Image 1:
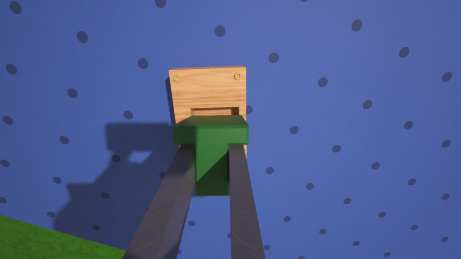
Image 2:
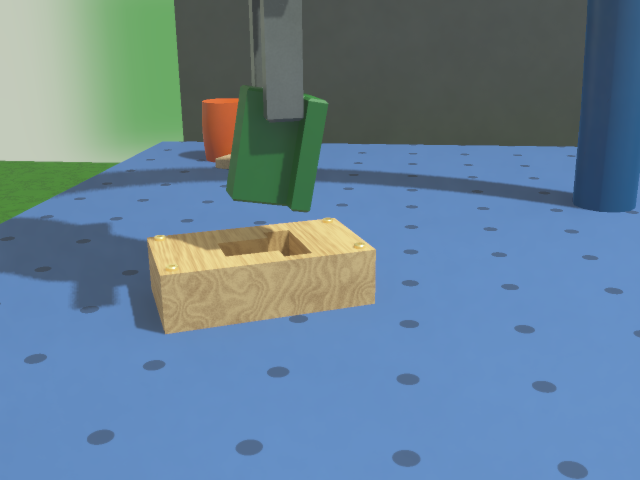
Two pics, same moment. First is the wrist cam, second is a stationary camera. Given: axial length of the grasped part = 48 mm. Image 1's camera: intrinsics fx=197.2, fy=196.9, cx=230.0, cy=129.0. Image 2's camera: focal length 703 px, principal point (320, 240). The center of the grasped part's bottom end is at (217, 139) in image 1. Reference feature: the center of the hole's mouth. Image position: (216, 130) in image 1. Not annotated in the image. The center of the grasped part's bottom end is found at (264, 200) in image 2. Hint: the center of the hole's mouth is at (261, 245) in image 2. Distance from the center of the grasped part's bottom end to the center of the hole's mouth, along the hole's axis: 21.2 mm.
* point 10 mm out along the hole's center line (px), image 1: (215, 135)
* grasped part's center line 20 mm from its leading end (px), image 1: (215, 146)
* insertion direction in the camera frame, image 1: [-0.02, -0.35, 0.94]
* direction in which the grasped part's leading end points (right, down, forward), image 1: [-0.01, -0.17, 0.99]
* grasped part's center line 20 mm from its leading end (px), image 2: (271, 156)
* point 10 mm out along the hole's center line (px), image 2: (260, 224)
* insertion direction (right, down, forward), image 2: [0.01, 0.95, 0.31]
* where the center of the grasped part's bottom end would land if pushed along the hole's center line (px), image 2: (266, 246)
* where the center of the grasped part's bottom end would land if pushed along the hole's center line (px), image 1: (218, 128)
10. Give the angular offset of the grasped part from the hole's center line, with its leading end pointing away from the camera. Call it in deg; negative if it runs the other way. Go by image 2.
-2
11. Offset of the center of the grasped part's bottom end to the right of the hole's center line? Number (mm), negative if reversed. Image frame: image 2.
2
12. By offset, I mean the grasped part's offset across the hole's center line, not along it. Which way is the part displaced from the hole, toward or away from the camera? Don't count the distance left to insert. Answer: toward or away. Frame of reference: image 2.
toward
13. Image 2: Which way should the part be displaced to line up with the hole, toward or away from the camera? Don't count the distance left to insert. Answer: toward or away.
away
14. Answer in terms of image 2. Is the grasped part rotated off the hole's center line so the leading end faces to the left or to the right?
left
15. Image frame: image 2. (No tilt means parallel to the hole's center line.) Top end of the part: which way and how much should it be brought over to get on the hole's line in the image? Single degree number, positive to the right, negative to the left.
-10°
